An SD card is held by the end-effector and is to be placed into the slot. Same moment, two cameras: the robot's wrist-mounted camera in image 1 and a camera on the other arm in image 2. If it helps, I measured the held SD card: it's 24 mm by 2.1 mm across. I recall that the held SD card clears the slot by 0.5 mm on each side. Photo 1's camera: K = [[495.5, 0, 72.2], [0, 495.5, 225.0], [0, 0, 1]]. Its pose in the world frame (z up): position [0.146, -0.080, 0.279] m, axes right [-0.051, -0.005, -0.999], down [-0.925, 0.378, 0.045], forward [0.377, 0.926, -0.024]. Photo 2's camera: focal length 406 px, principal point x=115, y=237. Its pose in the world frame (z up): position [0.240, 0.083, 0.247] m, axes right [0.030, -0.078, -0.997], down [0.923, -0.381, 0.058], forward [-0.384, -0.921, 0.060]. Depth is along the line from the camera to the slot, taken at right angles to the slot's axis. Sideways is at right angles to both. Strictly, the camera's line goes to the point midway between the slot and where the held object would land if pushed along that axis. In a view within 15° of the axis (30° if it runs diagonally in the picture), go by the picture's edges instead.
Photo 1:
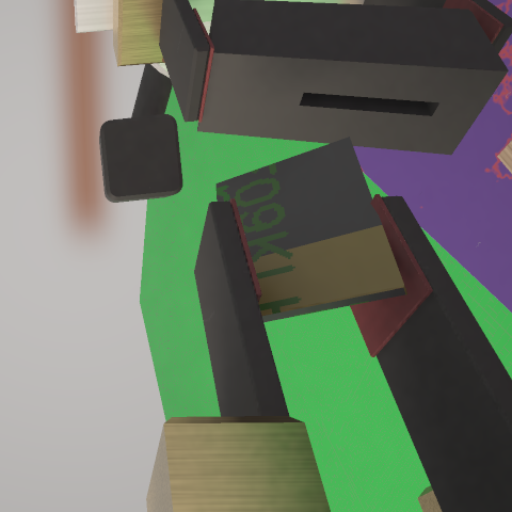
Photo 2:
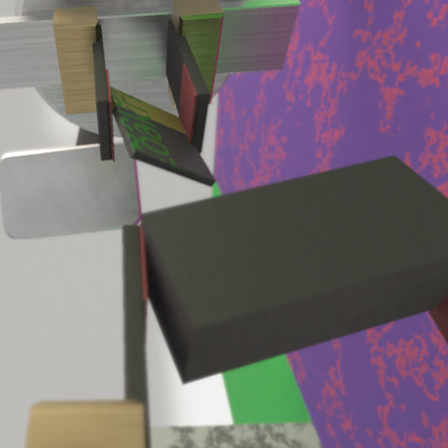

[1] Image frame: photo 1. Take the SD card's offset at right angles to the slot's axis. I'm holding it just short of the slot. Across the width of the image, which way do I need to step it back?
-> To the right.
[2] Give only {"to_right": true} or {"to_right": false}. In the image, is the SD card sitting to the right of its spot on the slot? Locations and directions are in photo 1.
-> {"to_right": false}
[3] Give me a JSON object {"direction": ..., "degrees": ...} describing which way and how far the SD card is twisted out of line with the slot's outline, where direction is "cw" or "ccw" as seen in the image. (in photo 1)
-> {"direction": "ccw", "degrees": 32}
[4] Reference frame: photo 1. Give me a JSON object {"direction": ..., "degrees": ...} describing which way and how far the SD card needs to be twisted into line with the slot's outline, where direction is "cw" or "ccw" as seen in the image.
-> {"direction": "cw", "degrees": 32}
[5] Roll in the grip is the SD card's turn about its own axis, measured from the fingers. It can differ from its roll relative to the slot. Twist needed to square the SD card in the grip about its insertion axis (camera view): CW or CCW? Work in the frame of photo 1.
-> CW
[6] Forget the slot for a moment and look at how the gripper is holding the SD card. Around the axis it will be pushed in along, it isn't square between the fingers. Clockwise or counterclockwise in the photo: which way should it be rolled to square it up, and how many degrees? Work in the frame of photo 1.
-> clockwise, 32 degrees
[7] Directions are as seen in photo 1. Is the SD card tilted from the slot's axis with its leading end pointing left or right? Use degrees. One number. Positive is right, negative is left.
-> -5
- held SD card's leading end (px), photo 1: x=280, y=164
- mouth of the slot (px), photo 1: x=367, y=104
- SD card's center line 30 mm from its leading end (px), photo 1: x=307, y=298
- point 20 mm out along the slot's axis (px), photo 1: x=385, y=170
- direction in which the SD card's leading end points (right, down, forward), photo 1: [0.15, -0.73, 0.67]
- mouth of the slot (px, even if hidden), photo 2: x=286, y=215
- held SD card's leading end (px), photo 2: x=175, y=170
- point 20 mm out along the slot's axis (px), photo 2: x=241, y=159
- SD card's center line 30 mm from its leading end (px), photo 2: x=143, y=107
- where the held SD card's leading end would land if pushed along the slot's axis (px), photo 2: x=211, y=229
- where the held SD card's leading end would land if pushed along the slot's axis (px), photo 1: x=275, y=103
